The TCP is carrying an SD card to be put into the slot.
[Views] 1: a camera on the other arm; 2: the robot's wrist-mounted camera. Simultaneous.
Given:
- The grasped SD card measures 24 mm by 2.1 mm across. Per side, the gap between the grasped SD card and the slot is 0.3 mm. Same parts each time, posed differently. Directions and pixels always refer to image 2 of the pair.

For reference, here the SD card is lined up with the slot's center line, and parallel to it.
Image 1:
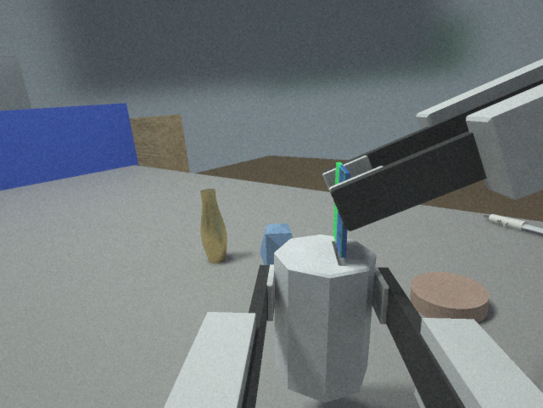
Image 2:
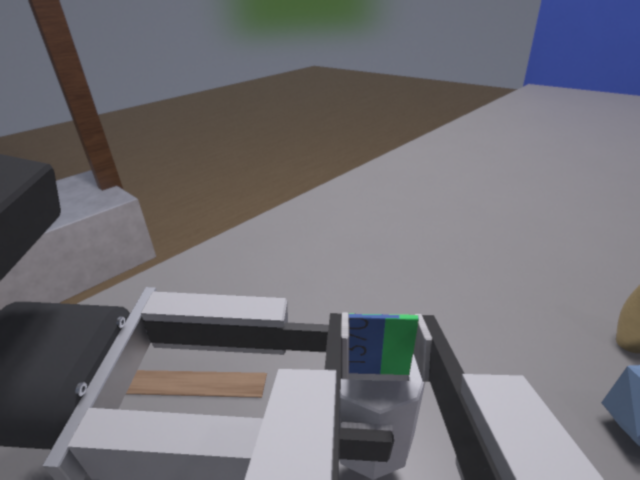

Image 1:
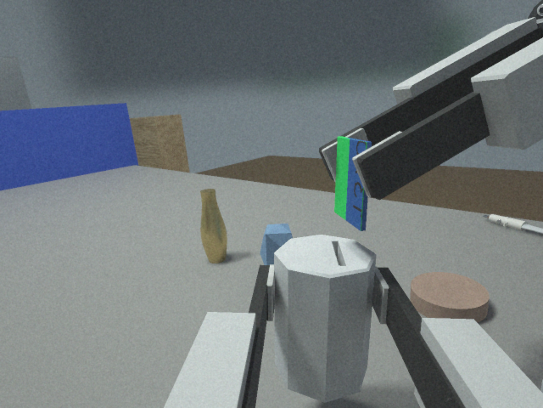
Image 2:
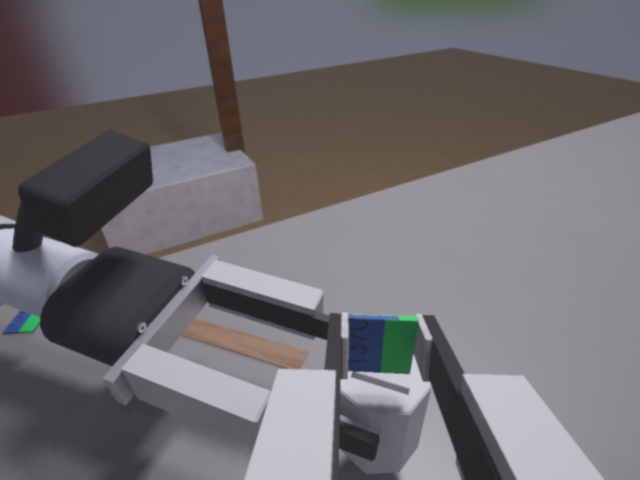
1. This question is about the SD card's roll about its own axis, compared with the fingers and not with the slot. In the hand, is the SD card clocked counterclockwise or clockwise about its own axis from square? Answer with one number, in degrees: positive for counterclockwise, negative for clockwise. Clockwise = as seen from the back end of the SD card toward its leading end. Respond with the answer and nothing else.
-2
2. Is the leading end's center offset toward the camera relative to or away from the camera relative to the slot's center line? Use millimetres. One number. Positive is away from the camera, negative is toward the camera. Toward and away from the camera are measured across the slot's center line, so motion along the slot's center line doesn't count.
-3
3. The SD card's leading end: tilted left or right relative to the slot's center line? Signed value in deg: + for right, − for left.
0
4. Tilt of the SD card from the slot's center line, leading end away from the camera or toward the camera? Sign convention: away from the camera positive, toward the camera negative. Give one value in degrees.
0
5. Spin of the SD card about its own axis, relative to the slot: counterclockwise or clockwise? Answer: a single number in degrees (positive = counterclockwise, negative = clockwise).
16
